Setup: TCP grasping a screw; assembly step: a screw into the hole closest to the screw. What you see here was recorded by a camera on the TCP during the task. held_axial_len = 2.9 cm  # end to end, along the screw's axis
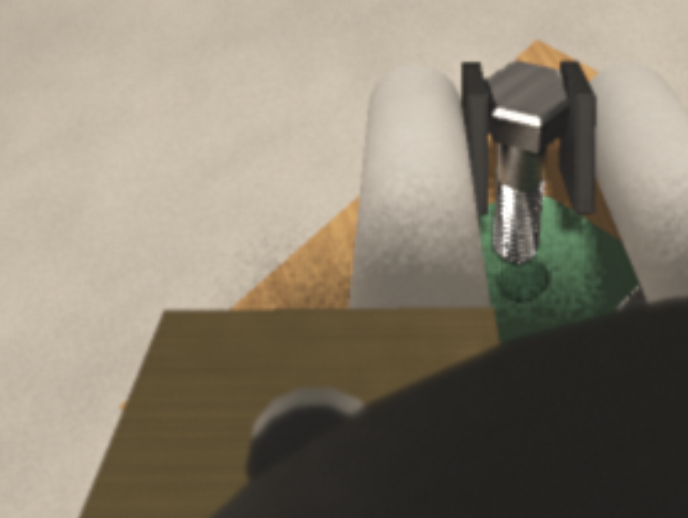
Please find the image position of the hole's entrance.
(522, 277)

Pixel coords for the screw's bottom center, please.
(516, 245)

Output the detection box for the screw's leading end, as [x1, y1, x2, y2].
[493, 226, 538, 263]

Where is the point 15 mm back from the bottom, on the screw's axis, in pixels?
(521, 167)

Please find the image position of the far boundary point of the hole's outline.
(516, 258)

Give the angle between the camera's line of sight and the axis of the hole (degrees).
38

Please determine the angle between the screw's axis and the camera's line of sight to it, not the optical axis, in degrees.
38

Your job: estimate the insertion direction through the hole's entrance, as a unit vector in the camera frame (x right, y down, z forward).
[0.27, 0.77, 0.58]

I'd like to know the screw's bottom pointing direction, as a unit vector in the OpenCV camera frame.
[0.01, 0.78, 0.62]

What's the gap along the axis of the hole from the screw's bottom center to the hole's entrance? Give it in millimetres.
3.0 mm

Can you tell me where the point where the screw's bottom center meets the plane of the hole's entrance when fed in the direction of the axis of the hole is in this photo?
(521, 259)

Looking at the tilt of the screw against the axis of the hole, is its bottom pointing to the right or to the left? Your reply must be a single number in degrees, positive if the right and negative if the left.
-14

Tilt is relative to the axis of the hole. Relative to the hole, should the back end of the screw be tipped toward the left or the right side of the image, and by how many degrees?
Toward the left side, 14 degrees

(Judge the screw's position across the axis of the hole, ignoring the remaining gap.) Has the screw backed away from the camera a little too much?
Yes

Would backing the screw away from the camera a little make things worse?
Yes

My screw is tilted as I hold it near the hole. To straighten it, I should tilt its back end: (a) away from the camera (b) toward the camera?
a

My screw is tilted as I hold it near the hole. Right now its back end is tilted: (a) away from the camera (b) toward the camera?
b
